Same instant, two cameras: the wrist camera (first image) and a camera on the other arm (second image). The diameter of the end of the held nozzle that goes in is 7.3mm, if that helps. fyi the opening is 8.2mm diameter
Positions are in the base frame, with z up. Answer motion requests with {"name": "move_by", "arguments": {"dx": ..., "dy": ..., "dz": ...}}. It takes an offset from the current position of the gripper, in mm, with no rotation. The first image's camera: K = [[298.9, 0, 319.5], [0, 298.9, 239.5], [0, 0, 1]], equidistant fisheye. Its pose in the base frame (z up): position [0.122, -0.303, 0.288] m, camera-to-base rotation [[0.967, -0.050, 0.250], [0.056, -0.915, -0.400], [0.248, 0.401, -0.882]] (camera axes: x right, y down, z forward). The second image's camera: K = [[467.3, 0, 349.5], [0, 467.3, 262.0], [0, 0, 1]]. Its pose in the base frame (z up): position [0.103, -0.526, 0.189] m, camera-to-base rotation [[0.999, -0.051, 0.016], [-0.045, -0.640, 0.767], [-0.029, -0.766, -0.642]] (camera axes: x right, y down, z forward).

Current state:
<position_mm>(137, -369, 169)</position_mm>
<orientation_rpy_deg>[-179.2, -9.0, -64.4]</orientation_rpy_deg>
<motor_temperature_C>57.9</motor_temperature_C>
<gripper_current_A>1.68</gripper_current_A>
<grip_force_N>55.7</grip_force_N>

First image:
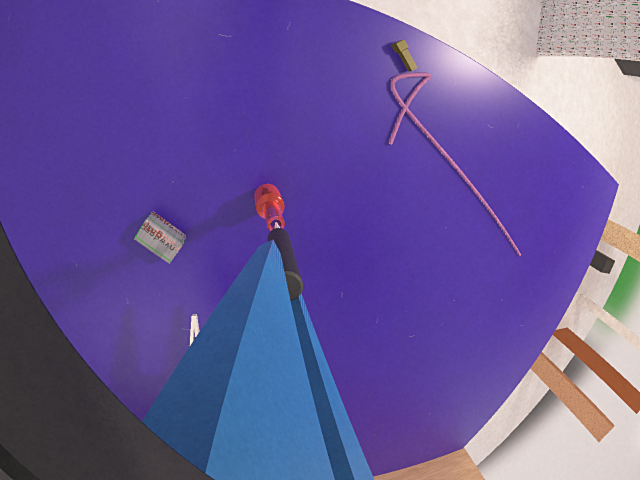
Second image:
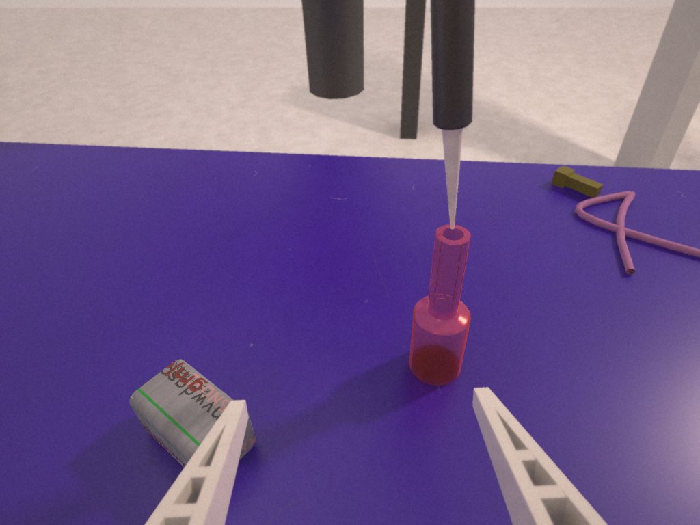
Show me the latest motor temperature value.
57.9 C

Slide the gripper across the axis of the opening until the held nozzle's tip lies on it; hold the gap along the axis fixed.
{"name": "move_by", "arguments": {"dx": 0, "dy": -2, "dz": 0}}
